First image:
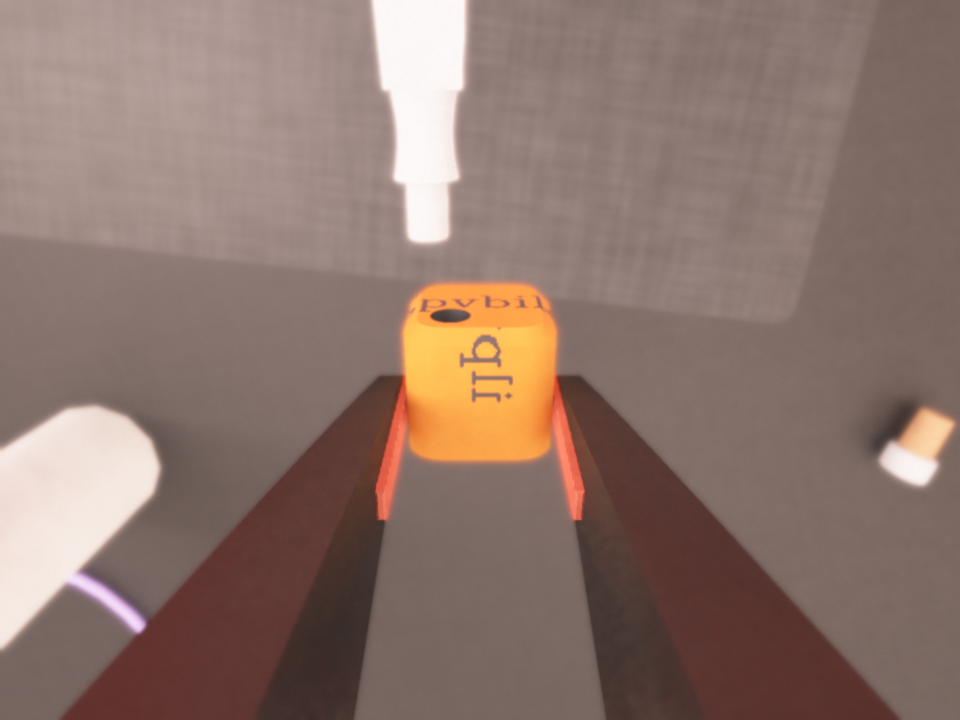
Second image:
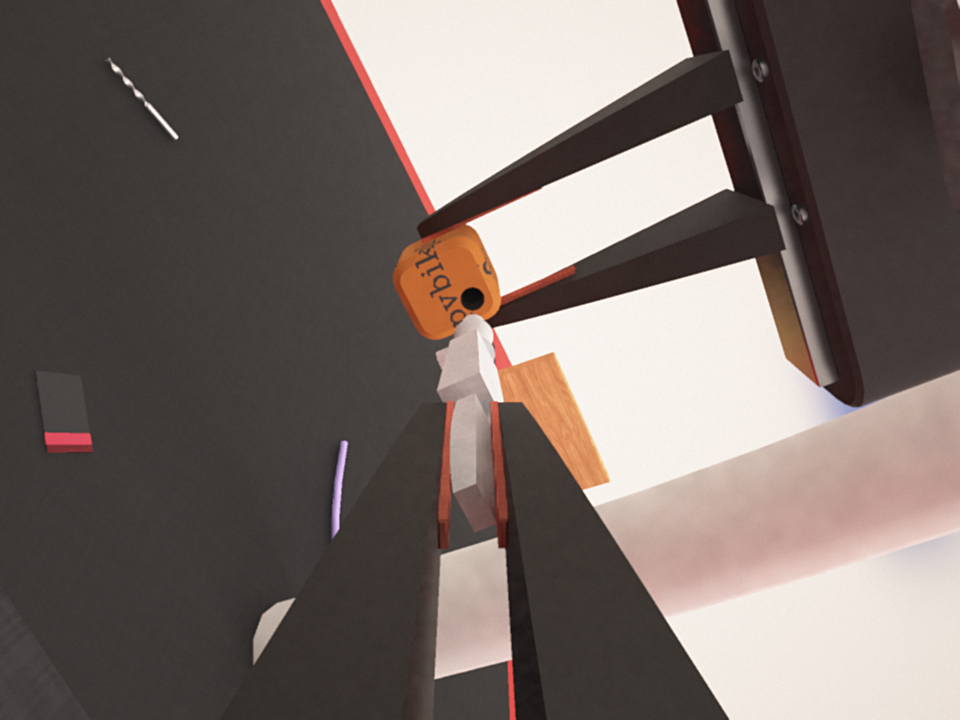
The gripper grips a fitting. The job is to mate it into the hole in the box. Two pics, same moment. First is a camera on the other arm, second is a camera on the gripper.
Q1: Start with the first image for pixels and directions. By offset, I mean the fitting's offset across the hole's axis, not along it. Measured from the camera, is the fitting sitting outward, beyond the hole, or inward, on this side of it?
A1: Outward
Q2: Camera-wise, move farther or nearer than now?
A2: Nearer
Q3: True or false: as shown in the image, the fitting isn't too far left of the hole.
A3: False
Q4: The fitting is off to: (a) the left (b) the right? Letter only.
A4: a
